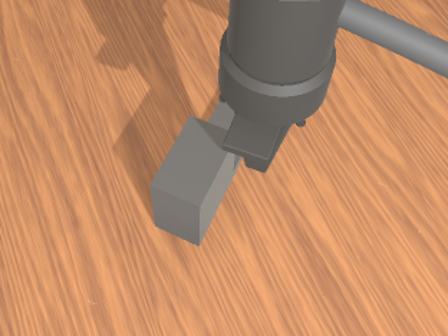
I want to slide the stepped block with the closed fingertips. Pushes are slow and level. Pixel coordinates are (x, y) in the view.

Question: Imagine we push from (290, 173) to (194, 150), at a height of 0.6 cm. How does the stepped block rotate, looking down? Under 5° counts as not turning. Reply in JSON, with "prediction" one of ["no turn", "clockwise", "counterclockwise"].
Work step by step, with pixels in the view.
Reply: In the view, it goes mostly left.
The center of mass is at (202, 170). Projected to the push's height, it's at (202, 184).
The push's line passes above the center of mass.
Pushing left, above the center of mass, turns it counterclockwise.
Answer: {"prediction": "counterclockwise"}
